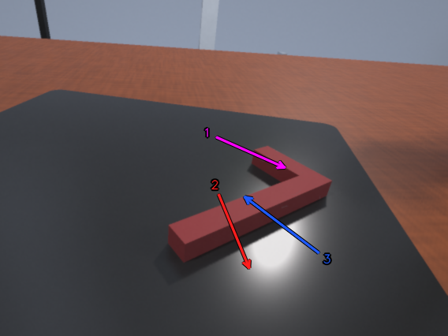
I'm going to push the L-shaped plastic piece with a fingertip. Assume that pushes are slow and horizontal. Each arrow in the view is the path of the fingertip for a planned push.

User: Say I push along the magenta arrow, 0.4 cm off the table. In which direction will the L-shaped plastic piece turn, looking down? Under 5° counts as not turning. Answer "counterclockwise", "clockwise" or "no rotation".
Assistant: clockwise
